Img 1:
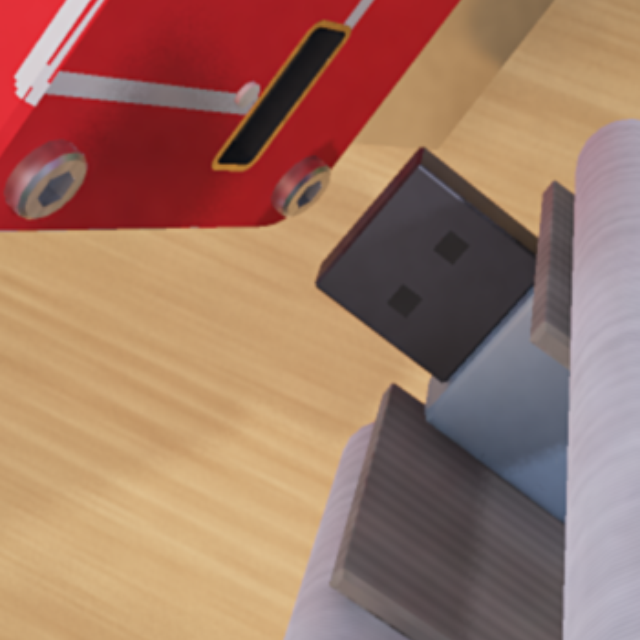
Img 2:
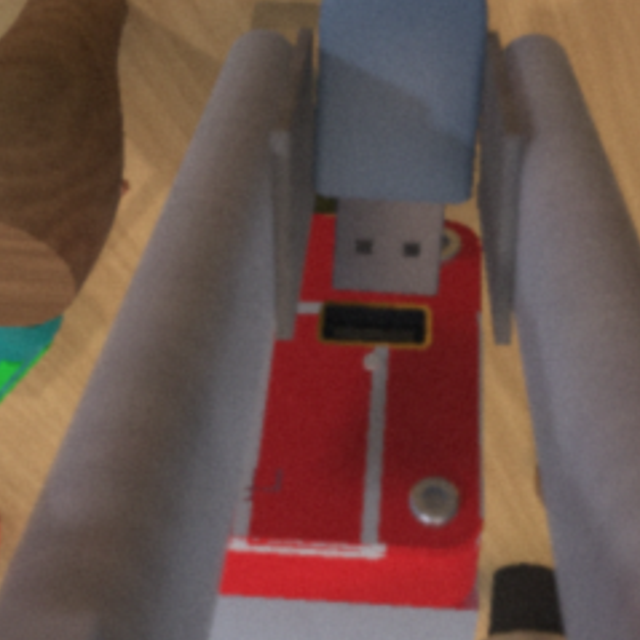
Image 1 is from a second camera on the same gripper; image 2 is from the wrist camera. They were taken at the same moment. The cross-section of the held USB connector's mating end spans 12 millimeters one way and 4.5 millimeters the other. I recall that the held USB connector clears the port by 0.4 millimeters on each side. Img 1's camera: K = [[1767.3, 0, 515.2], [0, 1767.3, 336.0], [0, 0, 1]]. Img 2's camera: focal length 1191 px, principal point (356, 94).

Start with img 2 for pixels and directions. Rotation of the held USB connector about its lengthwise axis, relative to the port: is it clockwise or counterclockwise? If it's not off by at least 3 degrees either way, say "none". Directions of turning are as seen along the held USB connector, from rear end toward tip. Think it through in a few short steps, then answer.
Across its tip, its midline runs from (332, 281) to (437, 287)
Matched to the port, that would run from (332, 280) to (437, 288)
So it's rolled about 2° counterclockwise
So: none
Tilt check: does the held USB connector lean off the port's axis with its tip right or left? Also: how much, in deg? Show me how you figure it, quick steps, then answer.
Tip at (384, 284)
30 mm back along its center line: (402, 32)
If it were straight, that would be at (386, 99)
The difference has a component of 17.4 px right
At about 9.85 px/mm, that's 17.4 / 9.85 = 1.8 mm
Its rear end leans asin(1.8 / 30) = 3° that way, so its tip points left
So: left, 3 degrees
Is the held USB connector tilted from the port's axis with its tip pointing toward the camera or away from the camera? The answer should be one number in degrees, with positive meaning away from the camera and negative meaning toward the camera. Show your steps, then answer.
If it were straight, the held USB connector would be seen about 36° from end-on
It's seen about 62° from end-on
Its rear end leans 62 - 36 = 26° away from the camera, so its tip points toward the camera
So: -26
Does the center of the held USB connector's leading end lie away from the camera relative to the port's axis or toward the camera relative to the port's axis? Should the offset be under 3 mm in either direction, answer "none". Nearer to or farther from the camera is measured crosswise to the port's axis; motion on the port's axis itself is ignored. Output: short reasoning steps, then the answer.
Img 2: tip at (384, 284), port at (374, 324)
Img 1: tip at (367, 214), port at (281, 97)
Let g be the gap along the axis, d the offset away from img 2's camera, and s the offset to the right in img 2
s ≈ 1.2 mm
In img 2 it looks 4.5 mm out along the axis: 0.56 g + 0.83 d - 0.01 s = 4.5
In img 1 it looks 9.9 mm out along the axis: 0.92 g + 0.37 d + 0.13 s = 9.9
Solving: g = 11.5 mm, d = -2.3 mm
So: none
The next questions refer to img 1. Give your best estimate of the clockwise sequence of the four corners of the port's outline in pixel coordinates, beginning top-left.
(316, 25), (348, 32), (249, 165), (214, 163)
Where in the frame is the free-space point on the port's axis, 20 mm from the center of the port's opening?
(474, 278)
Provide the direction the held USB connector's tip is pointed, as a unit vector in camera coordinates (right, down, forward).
[-0.77, -0.60, -0.24]
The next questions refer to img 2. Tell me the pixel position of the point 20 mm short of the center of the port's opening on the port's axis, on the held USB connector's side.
(374, 221)
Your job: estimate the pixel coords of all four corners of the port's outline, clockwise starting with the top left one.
(324, 304), (427, 309), (426, 345), (320, 340)
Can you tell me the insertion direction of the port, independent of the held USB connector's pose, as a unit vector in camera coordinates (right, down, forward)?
[0.01, 0.71, 0.71]
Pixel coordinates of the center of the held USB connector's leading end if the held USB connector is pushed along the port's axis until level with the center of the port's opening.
(384, 341)
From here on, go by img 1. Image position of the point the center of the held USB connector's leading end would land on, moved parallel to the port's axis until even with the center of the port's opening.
(255, 109)
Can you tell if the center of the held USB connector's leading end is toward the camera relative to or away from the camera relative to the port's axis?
toward
